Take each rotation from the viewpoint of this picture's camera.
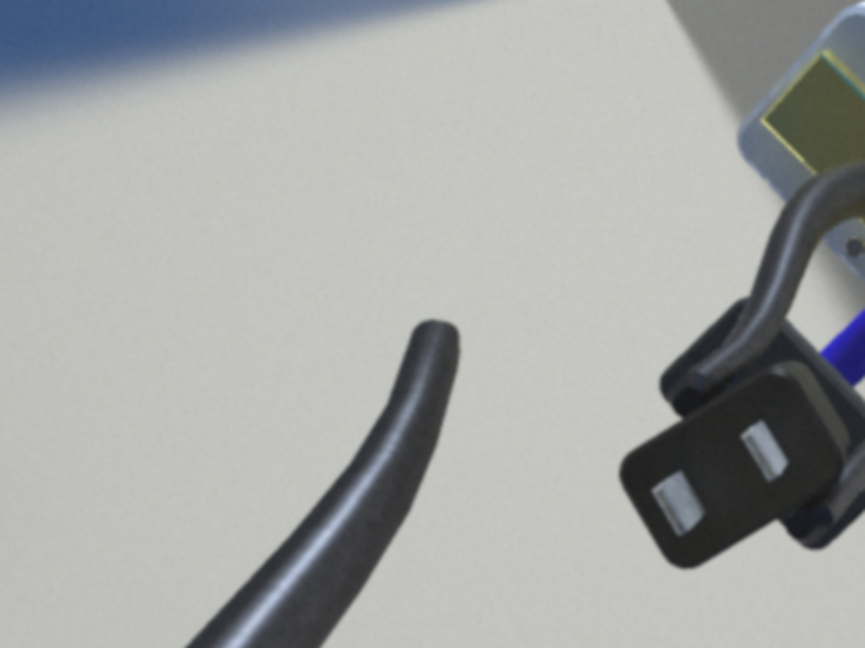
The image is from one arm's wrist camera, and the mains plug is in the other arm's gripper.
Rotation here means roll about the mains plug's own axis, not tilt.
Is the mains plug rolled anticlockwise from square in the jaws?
No
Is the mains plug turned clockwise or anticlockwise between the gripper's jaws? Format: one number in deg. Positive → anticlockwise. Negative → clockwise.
-12.0
